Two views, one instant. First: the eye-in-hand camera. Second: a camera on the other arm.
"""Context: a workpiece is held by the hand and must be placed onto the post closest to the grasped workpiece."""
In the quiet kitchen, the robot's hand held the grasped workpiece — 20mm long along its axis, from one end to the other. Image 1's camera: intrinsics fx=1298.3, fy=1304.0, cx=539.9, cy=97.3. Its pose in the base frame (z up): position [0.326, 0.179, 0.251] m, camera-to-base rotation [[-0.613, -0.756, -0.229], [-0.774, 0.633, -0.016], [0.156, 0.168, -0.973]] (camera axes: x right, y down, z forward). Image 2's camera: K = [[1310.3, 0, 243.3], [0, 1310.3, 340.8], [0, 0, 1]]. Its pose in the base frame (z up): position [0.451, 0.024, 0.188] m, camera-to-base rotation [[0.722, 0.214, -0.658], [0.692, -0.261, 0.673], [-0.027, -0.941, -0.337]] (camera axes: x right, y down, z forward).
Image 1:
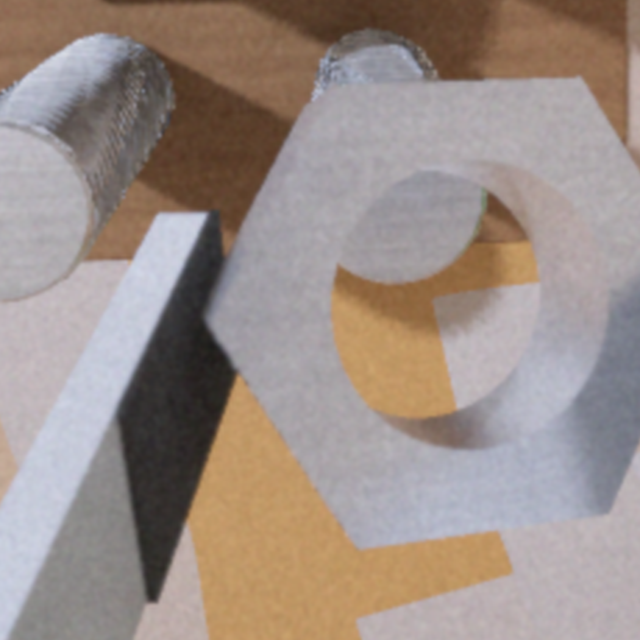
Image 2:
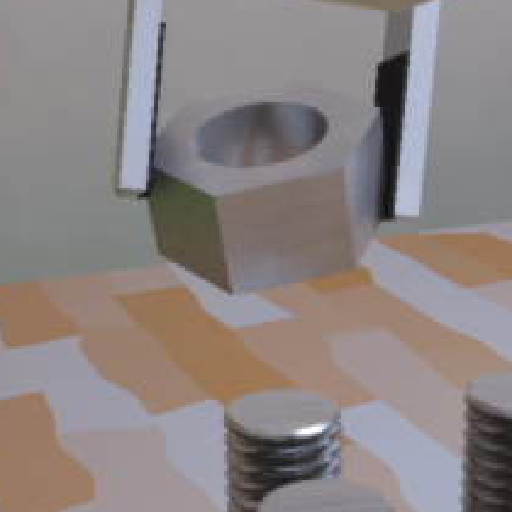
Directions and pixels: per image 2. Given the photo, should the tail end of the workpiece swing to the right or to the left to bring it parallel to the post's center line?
right
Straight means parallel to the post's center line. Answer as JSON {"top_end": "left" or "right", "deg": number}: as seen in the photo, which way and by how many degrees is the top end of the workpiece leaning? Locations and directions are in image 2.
{"top_end": "left", "deg": 7}
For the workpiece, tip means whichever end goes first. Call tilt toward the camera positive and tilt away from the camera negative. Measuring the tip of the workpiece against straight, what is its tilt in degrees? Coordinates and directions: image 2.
-16°
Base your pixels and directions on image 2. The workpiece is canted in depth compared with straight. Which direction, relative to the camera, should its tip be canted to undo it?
Toward the camera
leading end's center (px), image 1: (423, 292)
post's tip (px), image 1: (397, 198)
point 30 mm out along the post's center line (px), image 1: (411, 267)
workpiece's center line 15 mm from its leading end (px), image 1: (459, 299)
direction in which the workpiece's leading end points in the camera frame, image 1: [-0.30, 0.10, 0.95]
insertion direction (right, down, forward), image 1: [-0.16, -0.17, 0.97]
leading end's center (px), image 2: (274, 230)
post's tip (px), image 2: (282, 409)
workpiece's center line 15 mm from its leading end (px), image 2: (263, 160)
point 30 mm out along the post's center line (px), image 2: (279, 262)
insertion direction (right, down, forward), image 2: [0.03, 0.94, 0.34]
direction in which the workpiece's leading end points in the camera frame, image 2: [0.14, 0.80, 0.58]
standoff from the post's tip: 36 mm
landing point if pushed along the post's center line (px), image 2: (278, 408)
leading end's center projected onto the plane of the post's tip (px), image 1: (403, 204)
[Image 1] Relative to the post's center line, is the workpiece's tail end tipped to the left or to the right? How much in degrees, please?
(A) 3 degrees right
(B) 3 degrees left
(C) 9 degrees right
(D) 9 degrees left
C
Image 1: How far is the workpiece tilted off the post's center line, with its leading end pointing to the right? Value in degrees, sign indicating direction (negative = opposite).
-9
